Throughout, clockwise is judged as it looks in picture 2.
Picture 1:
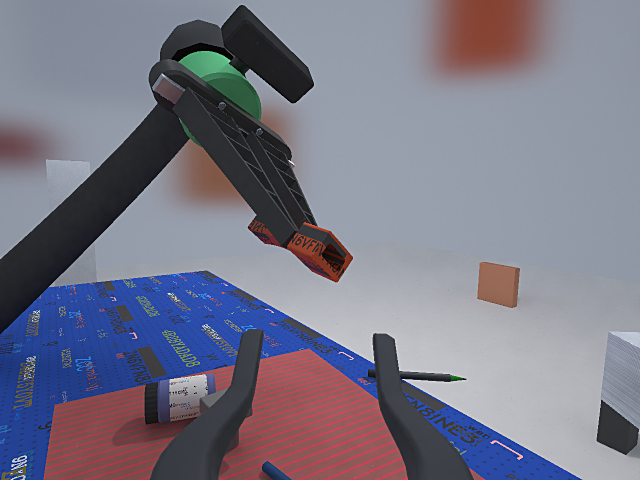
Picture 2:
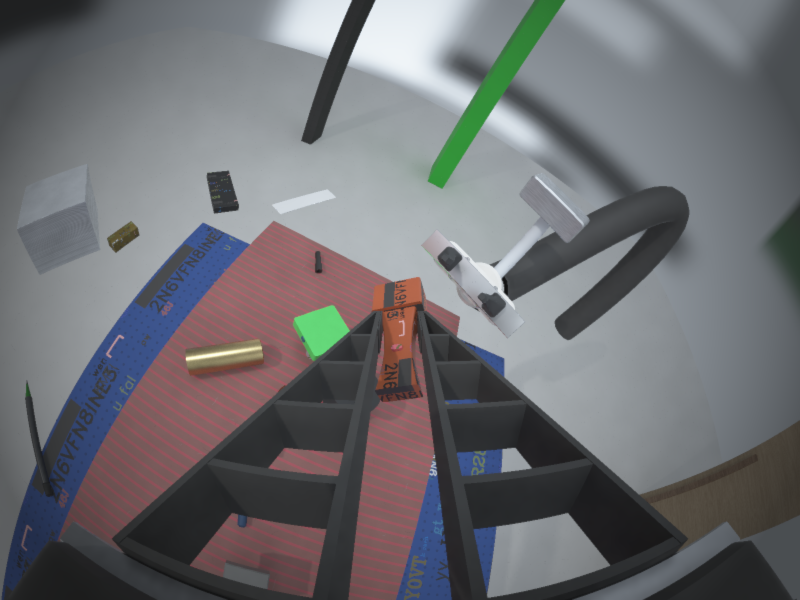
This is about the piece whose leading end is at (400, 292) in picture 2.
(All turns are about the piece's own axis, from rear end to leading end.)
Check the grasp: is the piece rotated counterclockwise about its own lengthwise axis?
Yes
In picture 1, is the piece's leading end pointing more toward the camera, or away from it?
Toward
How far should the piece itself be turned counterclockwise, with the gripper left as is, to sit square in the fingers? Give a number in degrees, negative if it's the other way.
-15.2
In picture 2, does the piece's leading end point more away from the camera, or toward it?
Away
